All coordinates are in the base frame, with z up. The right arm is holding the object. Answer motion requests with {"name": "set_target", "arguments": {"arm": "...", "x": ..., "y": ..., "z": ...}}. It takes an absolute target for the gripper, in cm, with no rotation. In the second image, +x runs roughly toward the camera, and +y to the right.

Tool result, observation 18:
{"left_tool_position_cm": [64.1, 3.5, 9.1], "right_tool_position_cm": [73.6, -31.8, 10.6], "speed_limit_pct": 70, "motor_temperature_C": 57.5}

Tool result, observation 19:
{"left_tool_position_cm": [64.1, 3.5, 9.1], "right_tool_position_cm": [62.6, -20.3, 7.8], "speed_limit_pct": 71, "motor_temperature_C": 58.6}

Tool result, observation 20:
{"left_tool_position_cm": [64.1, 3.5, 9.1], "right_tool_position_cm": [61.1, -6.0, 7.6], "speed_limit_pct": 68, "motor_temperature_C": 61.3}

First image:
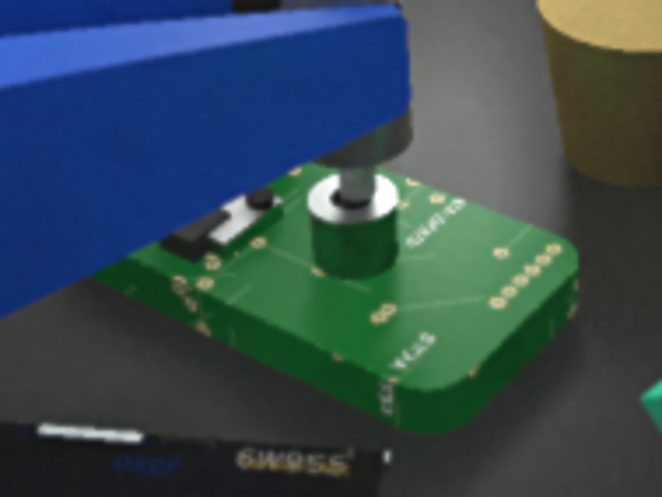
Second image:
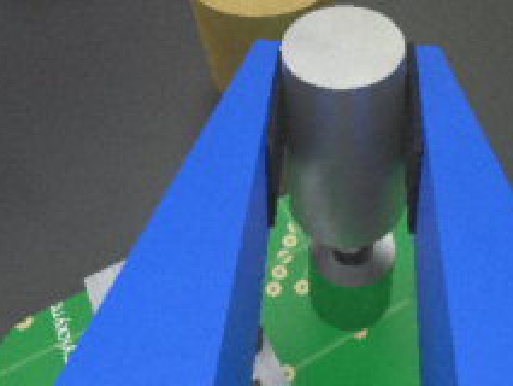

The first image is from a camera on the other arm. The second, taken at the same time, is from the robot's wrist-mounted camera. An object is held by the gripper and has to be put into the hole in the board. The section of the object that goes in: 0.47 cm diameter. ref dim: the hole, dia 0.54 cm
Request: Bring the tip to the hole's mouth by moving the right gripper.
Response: {"name": "set_target", "arguments": {"arm": "right", "x": 61.2, "y": -5.9, "z": 7.6}}
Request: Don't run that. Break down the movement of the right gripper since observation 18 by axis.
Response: [-12.5, 25.8, -3.0]
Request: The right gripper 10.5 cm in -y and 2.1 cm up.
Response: {"name": "set_target", "arguments": {"arm": "right", "x": 61.1, "y": -16.5, "z": 9.7}}
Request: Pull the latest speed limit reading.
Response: 68%
